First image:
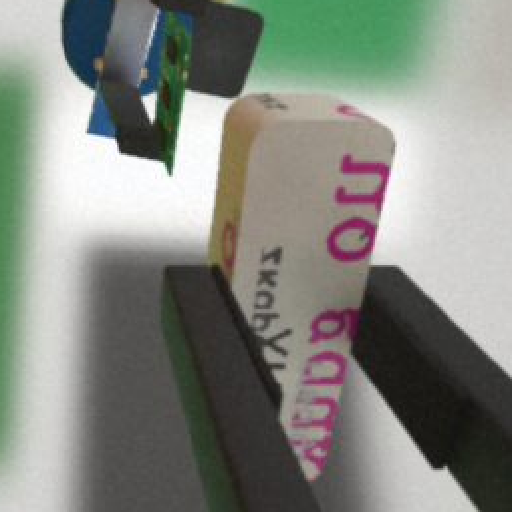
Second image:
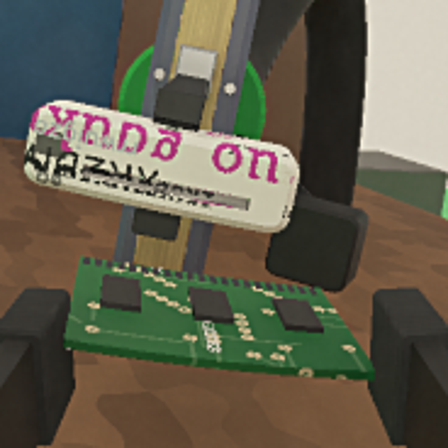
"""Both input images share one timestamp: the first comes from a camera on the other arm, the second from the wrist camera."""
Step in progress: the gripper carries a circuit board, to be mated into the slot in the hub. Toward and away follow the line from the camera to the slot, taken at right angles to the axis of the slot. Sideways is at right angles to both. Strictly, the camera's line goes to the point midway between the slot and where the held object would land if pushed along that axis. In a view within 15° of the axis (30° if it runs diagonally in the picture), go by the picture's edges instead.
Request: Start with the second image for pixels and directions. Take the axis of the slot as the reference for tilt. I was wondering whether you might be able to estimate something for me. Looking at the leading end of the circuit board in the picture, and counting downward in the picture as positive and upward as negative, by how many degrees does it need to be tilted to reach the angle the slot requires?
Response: +2°
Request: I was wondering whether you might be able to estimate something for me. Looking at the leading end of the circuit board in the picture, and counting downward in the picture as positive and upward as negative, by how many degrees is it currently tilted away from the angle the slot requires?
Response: -2°
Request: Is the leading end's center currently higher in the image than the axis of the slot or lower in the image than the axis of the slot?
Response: lower
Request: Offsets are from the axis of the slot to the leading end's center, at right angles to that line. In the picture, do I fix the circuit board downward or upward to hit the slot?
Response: Fix it upward in the picture.
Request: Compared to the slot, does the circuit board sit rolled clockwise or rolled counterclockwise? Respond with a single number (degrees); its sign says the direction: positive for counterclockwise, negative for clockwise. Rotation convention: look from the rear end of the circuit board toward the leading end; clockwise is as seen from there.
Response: 1
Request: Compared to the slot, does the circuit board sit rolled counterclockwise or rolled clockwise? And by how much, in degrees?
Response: 1 degree counterclockwise
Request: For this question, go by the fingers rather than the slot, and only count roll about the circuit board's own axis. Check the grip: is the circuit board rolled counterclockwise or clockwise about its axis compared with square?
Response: clockwise
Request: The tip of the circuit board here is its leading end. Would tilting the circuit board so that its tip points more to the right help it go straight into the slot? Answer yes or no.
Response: yes
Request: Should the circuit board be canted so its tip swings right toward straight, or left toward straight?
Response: Right
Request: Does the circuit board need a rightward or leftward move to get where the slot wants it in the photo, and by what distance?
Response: Leftward, 11.3 mm
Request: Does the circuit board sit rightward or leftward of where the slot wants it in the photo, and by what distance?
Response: Rightward, 11.3 mm
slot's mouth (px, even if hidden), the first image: x=239, y=261
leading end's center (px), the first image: x=179, y=112
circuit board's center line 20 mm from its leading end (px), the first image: x=167, y=88
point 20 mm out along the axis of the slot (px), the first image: x=215, y=217
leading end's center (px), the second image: x=201, y=278
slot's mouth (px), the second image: x=165, y=188
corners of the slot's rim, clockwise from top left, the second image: x=84, y=164, x=249, y=199, x=247, y=210, x=82, y=175
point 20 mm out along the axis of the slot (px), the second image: x=159, y=204
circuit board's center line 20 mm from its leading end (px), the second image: x=214, y=323
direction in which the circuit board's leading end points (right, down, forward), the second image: [-0.12, -0.04, 0.99]
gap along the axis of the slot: 66.4 mm
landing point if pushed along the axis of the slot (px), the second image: x=208, y=198
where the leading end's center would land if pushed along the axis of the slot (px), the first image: x=244, y=207
